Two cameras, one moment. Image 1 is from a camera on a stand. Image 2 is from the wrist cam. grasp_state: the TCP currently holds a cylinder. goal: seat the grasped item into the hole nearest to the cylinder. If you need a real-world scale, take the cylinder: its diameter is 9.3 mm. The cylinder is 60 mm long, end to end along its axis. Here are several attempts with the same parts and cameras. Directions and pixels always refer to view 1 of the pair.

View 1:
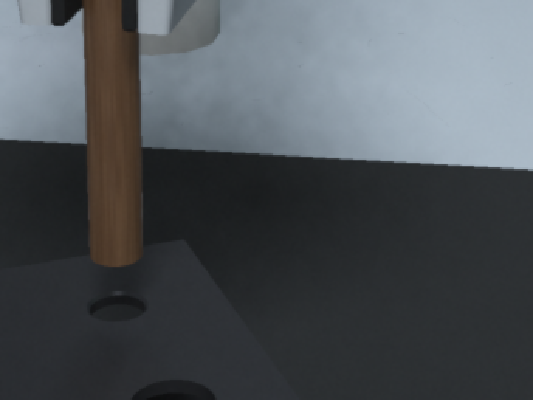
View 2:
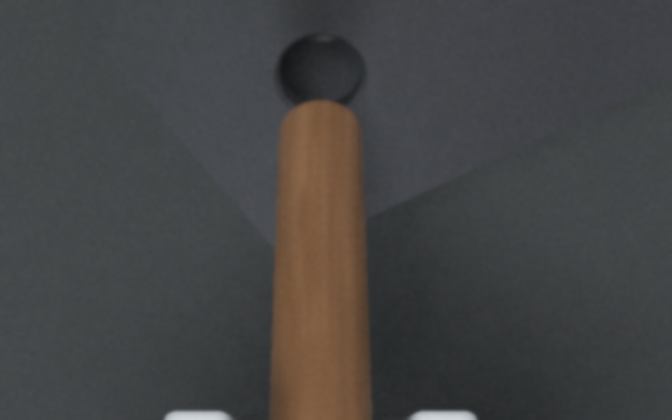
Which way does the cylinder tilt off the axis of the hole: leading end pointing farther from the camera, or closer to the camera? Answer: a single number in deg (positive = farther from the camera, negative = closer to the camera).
0

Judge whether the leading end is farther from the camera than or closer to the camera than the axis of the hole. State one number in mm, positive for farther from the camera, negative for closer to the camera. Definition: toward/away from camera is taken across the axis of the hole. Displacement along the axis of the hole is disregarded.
0.0
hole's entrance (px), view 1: (117, 306)
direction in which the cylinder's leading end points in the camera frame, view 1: [-0.05, 0.94, 0.34]

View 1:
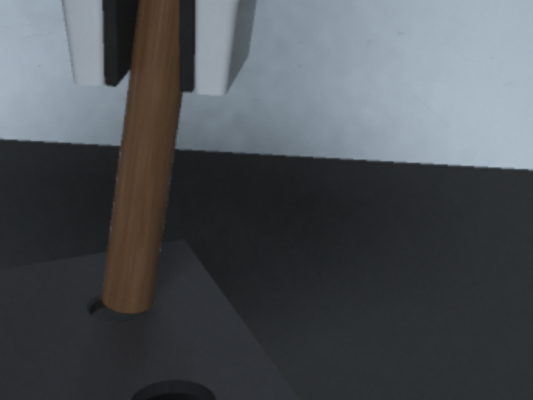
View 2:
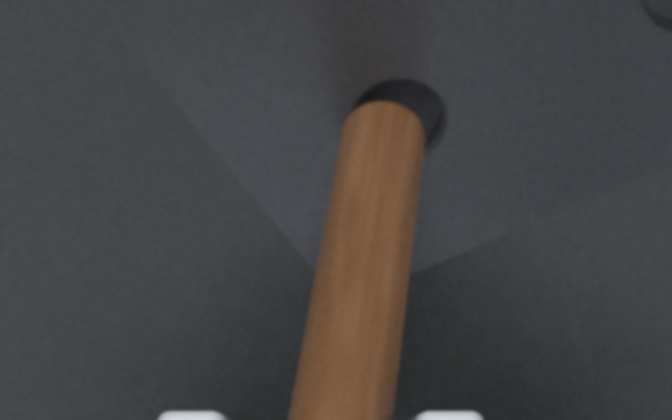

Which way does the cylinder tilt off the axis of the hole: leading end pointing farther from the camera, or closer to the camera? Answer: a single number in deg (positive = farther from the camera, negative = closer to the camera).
2

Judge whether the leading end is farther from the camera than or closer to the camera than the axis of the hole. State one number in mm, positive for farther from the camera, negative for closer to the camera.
0.8
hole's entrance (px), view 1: (117, 306)
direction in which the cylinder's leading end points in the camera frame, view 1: [-0.18, 0.92, 0.34]

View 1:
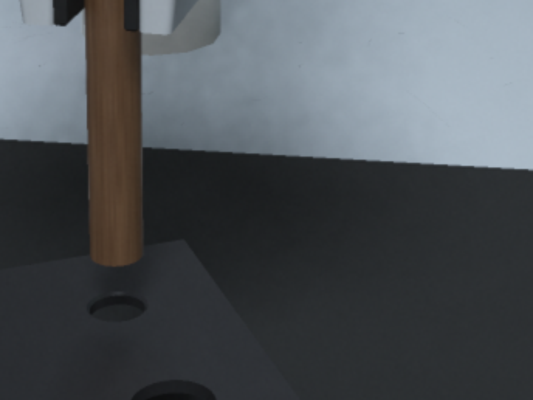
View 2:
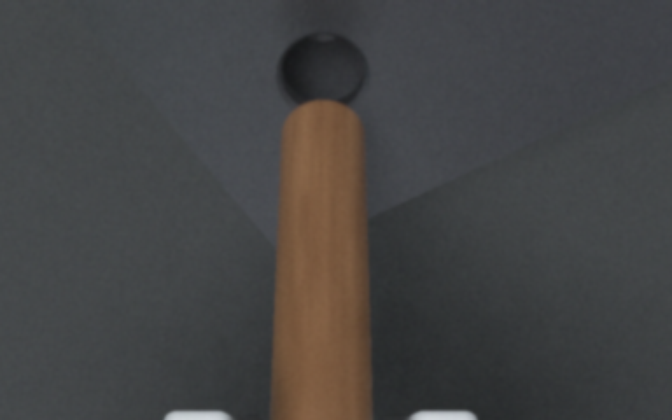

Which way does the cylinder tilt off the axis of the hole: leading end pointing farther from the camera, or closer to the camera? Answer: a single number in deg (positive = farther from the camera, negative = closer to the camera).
0

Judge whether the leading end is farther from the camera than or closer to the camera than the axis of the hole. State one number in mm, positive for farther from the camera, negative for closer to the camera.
0.2
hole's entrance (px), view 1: (117, 306)
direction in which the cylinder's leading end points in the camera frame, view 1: [-0.05, 0.94, 0.34]

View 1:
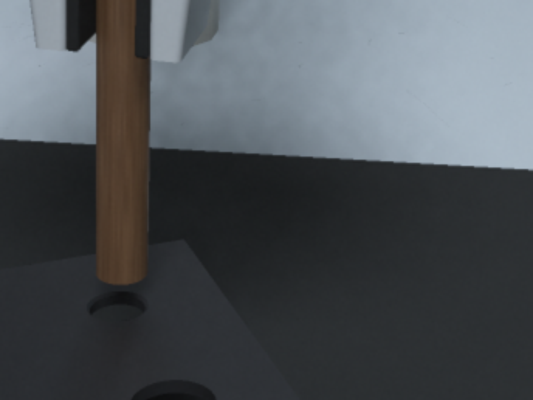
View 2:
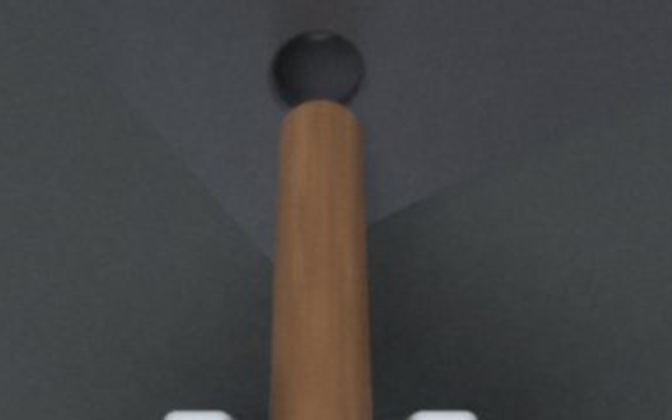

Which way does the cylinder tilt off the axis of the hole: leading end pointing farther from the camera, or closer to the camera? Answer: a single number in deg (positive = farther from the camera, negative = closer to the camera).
0

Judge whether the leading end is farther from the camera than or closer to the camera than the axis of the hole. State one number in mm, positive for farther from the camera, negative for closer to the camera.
3.7
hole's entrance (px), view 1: (117, 306)
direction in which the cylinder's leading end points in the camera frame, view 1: [-0.07, 0.94, 0.34]

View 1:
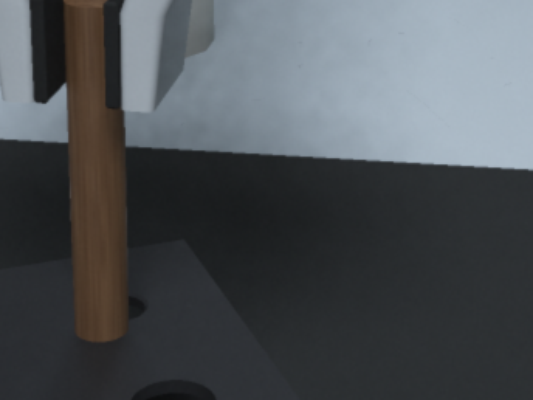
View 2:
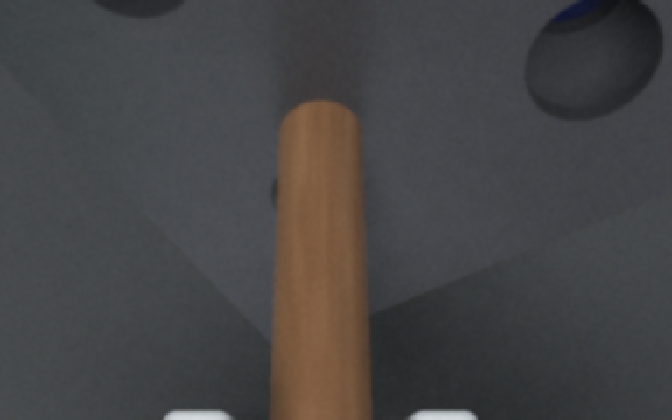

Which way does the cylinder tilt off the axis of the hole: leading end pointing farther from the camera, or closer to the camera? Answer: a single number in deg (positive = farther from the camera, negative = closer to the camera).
0

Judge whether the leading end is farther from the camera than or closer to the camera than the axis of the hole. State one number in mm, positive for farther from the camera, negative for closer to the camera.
-7.7
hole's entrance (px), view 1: (117, 306)
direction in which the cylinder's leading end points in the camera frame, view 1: [-0.05, 0.94, 0.34]

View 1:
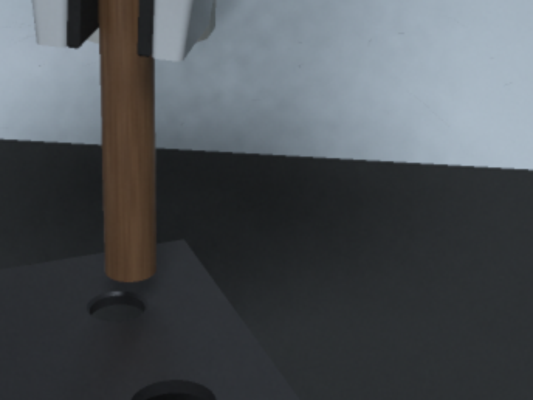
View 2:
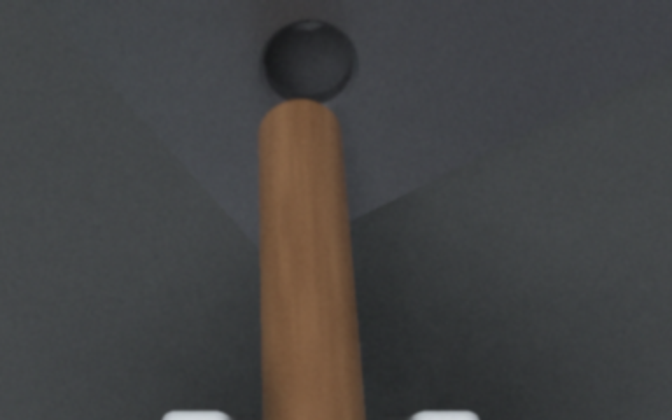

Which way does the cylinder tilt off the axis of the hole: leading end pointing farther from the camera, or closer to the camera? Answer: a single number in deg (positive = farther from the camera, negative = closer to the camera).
0

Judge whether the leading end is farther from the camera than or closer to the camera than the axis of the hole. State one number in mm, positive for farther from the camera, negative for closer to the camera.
4.3
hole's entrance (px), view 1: (117, 306)
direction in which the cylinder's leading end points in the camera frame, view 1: [-0.05, 0.94, 0.34]
